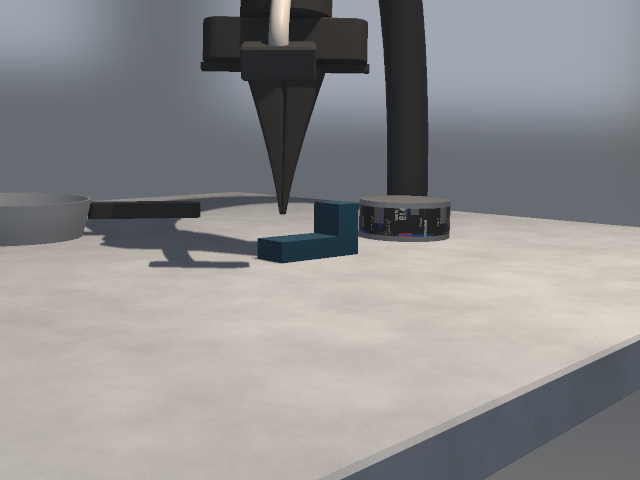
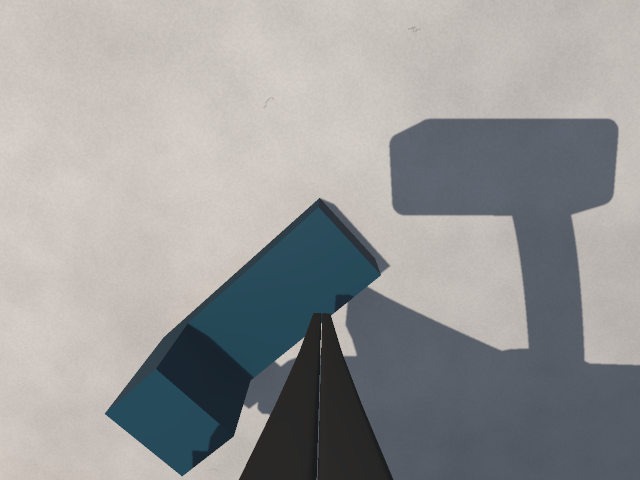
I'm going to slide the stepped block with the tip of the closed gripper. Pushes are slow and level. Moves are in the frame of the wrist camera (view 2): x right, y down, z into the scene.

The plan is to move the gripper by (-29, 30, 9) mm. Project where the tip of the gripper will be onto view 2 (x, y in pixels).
(224, 425)

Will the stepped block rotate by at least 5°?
Yes.

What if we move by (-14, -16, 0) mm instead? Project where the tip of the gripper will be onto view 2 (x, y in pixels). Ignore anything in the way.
(272, 276)
